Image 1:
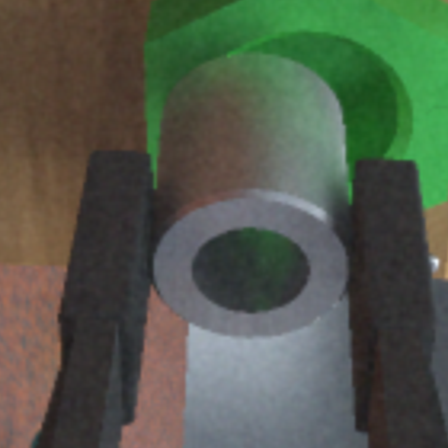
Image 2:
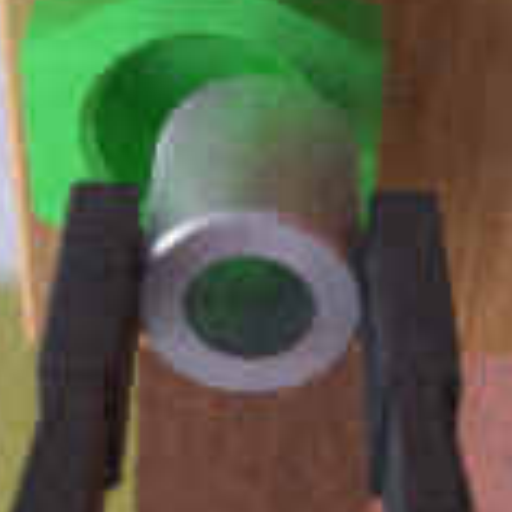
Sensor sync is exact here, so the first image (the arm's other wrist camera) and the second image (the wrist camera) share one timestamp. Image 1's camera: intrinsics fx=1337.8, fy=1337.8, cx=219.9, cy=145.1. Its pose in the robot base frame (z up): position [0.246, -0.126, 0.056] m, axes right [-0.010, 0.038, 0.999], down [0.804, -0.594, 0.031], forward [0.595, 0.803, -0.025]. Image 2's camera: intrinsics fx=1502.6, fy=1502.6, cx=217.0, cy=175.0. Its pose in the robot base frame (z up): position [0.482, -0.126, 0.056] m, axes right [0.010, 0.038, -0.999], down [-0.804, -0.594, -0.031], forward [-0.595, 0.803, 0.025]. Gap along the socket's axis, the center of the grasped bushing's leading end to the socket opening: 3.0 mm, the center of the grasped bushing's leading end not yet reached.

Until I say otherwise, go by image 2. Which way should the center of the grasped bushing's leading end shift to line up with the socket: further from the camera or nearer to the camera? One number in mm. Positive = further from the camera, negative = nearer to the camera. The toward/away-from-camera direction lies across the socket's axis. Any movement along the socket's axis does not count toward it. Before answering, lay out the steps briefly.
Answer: Image 2: leading end at (257, 163), socket at (202, 140)
Image 1: leading end at (251, 127), socket at (301, 125)
Let g be the gap along the axis, d the offset away from image 2's camera, and s the offset to the right in image 2
s ≈ 7.7 mm
In image 2 it looks 2.5 mm out along the axis: 0.58 g + 0.82 d - 0.03 s = 2.5
In image 1 it looks 0.2 mm out along the axis: 0.58 g - 0.81 d - 0.07 s = 0.2
Solving: g = 3.0 mm, d = 1.2 mm
Answer: -1.2

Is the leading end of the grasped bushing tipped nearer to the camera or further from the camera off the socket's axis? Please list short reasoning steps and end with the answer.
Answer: If it were straight, the grasped bushing would be seen about 36° from end-on
It's seen about 34° from end-on
Its back end leans 36 - 34 = 2° nearer to the camera, so its leading end points further from the camera
Answer: Further

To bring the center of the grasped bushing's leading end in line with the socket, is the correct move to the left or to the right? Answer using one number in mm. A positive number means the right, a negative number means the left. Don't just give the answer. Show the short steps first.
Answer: Leading end at (257, 163), socket at (202, 140)
Gap along the axis ≈ 3.0 mm
Pushed straight in, it lands at (258, 150)
Its miss has a component of 56.6 px to the right
Scale that way ≈ 7.38 px/mm
Offset = 56.6 / 7.38 = 7.7 mm
Answer: -7.7

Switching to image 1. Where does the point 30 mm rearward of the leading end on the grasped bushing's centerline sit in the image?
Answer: (250, 267)

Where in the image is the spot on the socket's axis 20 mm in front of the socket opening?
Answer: (303, 208)

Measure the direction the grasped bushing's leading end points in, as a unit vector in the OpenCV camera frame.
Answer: [0.02, -0.63, 0.78]

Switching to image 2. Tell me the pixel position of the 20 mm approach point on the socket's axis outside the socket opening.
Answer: (194, 232)

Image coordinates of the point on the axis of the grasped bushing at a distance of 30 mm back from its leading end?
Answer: (249, 304)

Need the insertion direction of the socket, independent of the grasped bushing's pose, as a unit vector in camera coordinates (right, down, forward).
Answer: [0.04, -0.59, 0.80]

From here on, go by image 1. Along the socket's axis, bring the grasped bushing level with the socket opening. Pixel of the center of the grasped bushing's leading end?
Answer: (251, 116)
